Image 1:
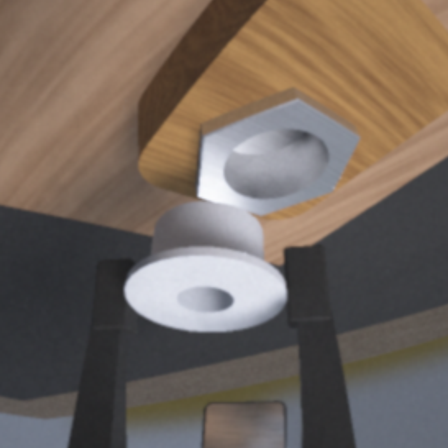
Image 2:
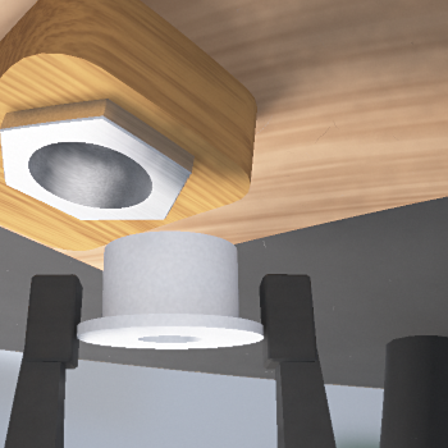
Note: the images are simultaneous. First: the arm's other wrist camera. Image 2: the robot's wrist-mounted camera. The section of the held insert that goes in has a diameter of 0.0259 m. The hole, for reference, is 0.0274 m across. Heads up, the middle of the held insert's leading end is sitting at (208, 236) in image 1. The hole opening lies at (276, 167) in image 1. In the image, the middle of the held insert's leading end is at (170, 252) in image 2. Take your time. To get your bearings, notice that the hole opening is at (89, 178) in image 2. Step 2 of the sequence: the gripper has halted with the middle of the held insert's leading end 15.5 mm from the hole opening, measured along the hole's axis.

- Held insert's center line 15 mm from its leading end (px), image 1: (205, 292)
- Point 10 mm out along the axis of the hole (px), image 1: (285, 198)
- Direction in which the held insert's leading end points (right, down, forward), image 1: [0.03, -0.88, 0.48]
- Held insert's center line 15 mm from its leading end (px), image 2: (170, 329)
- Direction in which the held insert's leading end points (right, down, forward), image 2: [0.00, -0.99, 0.15]
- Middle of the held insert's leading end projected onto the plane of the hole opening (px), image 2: (181, 185)
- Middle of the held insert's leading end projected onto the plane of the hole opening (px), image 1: (201, 185)

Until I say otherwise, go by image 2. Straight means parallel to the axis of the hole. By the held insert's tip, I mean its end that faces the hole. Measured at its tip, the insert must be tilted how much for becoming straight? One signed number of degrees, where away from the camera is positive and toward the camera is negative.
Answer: +5.0°

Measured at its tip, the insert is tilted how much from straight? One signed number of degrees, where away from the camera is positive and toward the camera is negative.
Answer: -5.0°

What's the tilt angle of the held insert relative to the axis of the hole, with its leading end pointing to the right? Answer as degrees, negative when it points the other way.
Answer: -9.2

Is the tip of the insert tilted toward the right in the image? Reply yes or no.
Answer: no

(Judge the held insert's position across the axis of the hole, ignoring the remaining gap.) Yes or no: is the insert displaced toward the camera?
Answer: Yes

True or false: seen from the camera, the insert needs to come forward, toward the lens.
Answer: False

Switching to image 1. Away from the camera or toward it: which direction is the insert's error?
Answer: Away from the camera.

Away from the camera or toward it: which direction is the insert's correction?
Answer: Toward the camera.

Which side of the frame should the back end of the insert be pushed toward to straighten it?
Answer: Right

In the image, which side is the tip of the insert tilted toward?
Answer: Right
